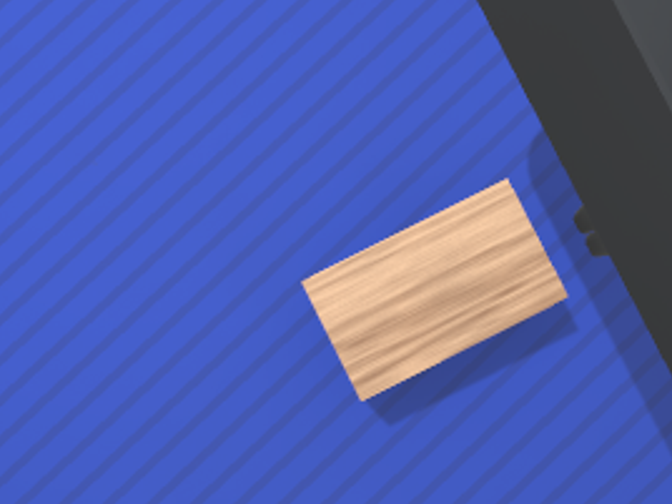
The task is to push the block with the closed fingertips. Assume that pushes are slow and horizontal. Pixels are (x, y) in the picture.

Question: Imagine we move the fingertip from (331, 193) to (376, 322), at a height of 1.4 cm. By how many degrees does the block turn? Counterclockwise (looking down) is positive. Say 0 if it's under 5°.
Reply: 35
